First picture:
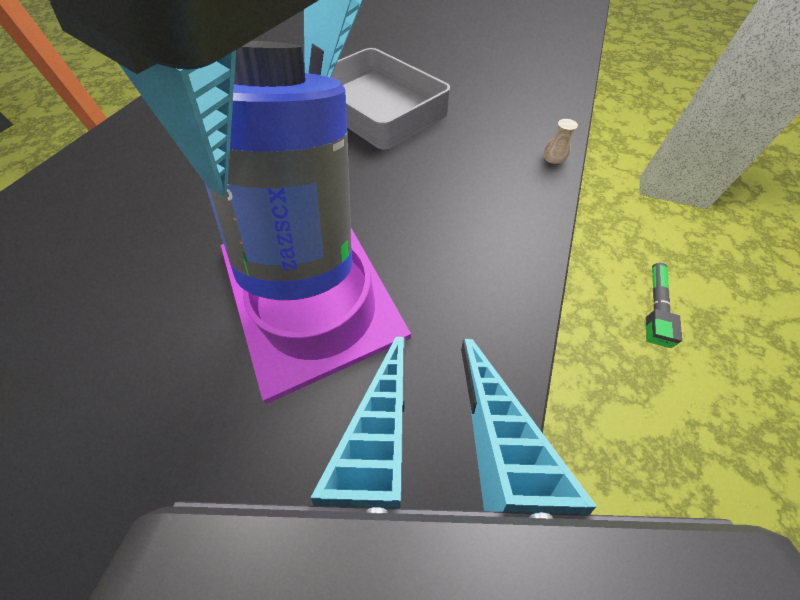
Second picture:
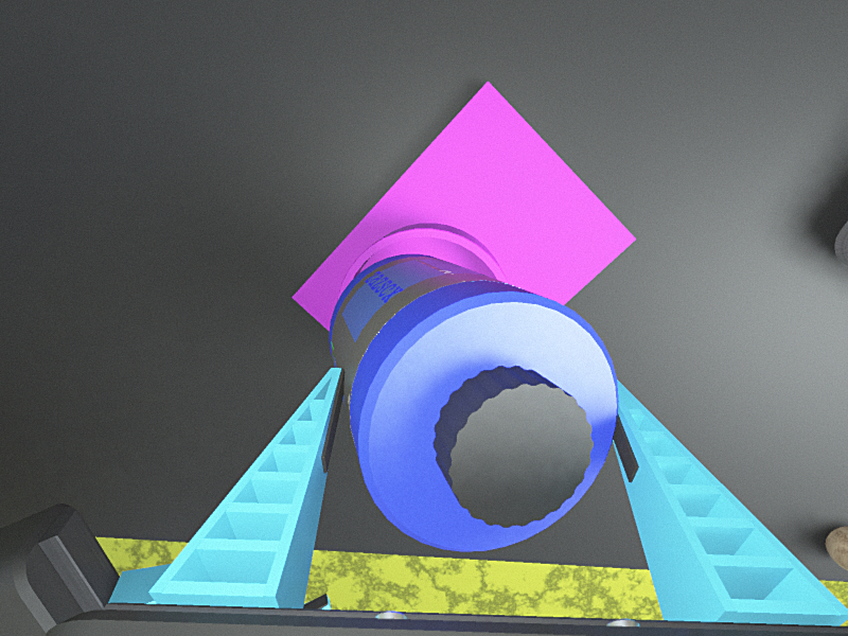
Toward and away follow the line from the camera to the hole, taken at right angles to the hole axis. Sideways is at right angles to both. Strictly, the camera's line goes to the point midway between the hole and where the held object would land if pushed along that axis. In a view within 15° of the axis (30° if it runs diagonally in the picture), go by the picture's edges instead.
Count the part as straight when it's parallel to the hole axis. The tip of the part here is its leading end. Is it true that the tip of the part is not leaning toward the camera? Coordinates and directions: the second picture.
Yes
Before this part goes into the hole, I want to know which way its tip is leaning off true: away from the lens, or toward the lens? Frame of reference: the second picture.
Away from the lens
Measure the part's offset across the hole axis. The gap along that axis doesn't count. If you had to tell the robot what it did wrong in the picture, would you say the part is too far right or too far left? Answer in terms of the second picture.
I'd say it's too far left.
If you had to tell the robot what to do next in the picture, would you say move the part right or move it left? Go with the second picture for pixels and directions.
I'd say move it right.
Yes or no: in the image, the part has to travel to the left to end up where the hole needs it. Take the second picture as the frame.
No
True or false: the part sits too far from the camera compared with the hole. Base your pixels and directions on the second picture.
True
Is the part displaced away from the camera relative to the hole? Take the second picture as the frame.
Yes
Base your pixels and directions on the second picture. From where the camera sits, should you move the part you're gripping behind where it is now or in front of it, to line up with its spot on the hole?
In front
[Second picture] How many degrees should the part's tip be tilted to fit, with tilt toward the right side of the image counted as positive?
17°
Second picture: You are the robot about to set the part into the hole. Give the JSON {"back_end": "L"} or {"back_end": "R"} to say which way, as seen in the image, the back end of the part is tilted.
{"back_end": "R"}
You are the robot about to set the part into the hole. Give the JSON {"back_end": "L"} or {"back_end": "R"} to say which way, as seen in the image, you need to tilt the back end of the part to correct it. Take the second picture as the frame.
{"back_end": "L"}
